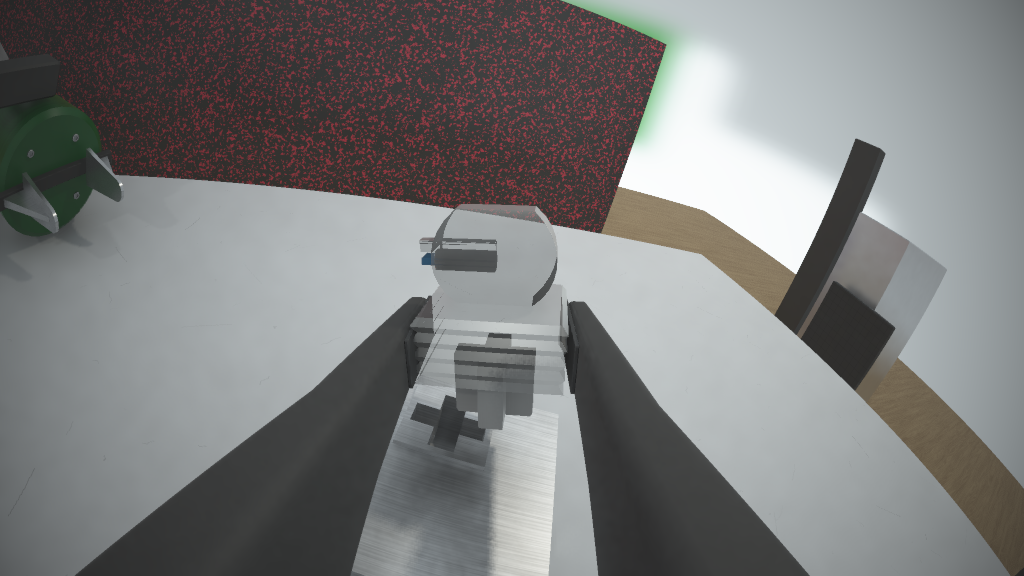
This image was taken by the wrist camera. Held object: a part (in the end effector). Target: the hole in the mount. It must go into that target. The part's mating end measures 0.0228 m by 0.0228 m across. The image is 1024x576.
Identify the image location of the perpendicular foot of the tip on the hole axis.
(455, 397)
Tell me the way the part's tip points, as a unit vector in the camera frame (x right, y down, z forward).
[-0.02, 0.93, 0.36]
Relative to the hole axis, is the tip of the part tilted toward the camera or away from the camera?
Toward
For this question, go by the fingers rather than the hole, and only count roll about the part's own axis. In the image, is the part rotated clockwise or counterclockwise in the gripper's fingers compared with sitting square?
clockwise
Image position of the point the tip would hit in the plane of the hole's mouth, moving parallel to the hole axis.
(487, 431)
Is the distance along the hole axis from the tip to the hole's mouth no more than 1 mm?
No
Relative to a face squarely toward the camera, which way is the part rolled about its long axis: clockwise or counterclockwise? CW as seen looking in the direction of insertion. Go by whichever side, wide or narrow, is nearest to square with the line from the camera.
Clockwise
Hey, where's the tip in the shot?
(495, 407)
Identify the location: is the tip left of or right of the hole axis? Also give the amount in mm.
12.5 mm right
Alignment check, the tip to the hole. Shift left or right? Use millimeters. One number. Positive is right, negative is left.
-12.5
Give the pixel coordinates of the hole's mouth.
(449, 421)
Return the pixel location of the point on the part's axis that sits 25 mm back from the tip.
(495, 334)
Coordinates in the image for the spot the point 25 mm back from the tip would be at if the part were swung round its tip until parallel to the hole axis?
(517, 343)
